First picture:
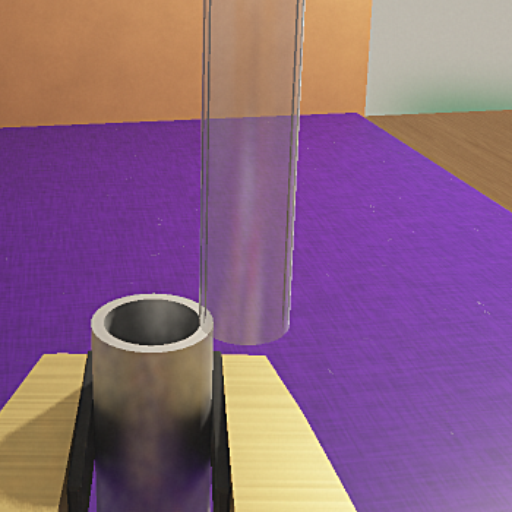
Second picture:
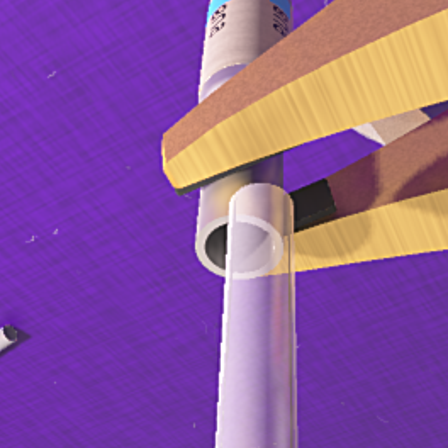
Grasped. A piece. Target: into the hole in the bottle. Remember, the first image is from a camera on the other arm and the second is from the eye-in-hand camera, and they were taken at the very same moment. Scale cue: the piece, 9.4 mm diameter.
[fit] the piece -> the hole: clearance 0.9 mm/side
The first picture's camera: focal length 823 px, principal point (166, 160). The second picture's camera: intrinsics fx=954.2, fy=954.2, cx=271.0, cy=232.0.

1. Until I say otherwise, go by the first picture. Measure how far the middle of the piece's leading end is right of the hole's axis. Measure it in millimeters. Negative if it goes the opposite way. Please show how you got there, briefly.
Tip at (243, 322), hole at (152, 321)
Gap along the axis ≈ 4.2 mm
Pushed straight in, it lands at (242, 357)
Its miss has a component of 90.8 px right
Scale that way ≈ 9.07 px/mm
Offset = 90.8 / 9.07 = 10.0 mm
Final answer: +10.0
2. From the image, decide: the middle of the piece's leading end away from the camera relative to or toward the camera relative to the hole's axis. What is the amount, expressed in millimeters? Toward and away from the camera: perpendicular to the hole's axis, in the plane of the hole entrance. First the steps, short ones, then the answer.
The first picture: tip at (243, 322), hole at (152, 321)
The second picture: tip at (261, 207), hole at (239, 247)
Let g be the gap along the axis, d the offset away from the first picture's camera, and s the offset to the right in the first picture
s ≈ 10.0 mm
In the first picture it looks -0.2 mm out along the axis: 0.88 g + 0.47 d - 0.03 s = -0.2
In the second picture it looks 2.9 mm across the axis (right is positive): -0.91 d - 0.41 s = 2.9
Solving: g = 4.2 mm, d = -7.7 mm
Final answer: toward, 7.7 mm
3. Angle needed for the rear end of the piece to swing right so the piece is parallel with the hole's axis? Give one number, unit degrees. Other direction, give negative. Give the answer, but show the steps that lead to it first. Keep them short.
Tip at (243, 322)
30 mm back along its center line: (252, 33)
If it were straight, that would be at (252, 33)
The difference has a component of 0.1 px left
At about 10.75 px/mm, that's 0.1 / 10.75 = 0.0 mm
Its rear end leans asin(0.0 / 30) = 0° that way
Final answer: 0
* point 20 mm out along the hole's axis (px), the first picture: (151, 154)
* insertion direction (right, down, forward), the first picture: [0.00, 0.96, 0.29]
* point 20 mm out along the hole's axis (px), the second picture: (235, 343)
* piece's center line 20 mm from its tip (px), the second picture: (259, 306)
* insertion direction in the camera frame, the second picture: [0.01, -0.67, 0.74]
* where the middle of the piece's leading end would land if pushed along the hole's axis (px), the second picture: (261, 189)
